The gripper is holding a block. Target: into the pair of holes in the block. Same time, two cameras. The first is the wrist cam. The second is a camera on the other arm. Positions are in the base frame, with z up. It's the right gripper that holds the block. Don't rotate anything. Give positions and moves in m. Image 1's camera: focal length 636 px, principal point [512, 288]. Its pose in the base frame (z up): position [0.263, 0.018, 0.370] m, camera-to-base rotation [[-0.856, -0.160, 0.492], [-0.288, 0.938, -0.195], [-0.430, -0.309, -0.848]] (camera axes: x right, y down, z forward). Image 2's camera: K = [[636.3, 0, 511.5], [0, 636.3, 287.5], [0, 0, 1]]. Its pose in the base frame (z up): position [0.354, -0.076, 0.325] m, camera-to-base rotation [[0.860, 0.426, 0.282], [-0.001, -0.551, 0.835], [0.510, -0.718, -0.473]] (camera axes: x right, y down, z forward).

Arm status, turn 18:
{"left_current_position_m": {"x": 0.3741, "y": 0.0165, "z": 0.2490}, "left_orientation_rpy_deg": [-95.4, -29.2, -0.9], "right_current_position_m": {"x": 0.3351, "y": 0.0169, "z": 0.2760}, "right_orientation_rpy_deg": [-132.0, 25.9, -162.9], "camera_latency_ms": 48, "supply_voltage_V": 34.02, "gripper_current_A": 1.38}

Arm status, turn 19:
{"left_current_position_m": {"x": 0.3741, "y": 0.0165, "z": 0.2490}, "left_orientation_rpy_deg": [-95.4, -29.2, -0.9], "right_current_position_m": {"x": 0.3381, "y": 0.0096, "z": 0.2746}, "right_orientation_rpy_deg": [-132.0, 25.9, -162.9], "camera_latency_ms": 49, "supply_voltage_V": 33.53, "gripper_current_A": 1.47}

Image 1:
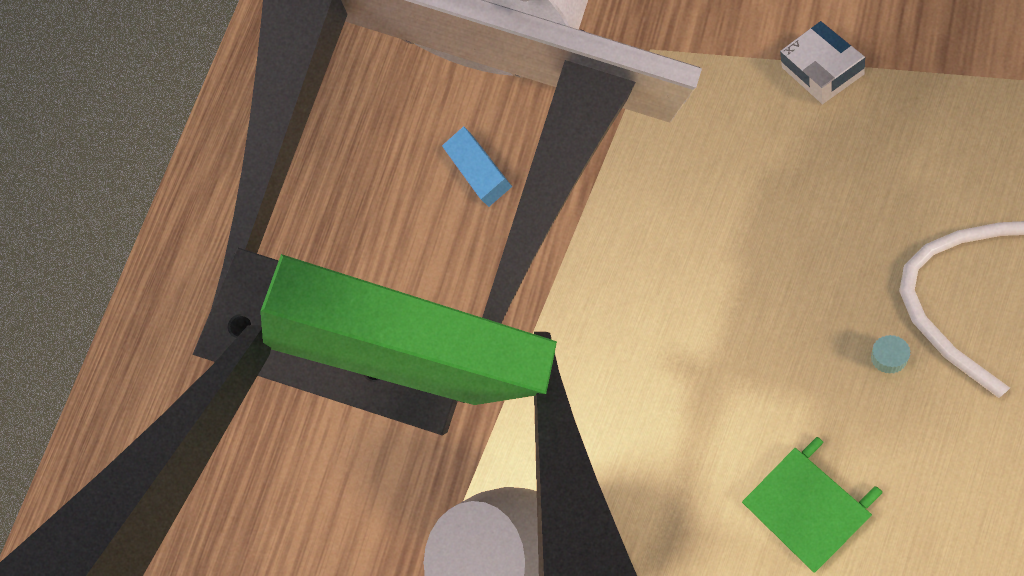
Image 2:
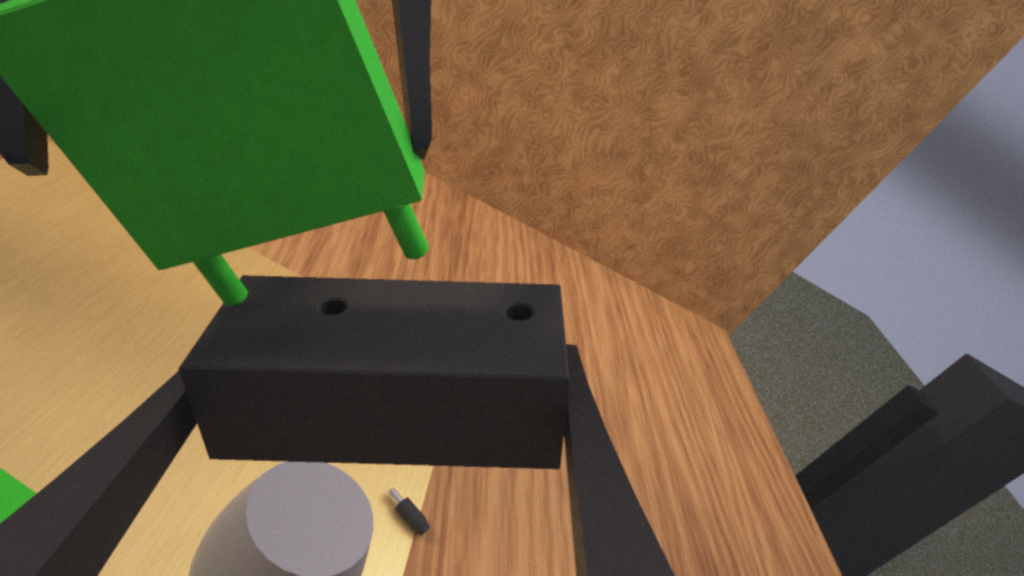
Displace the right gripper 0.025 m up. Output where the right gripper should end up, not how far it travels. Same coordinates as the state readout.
{"x": 0.3381, "y": 0.0096, "z": 0.2996}
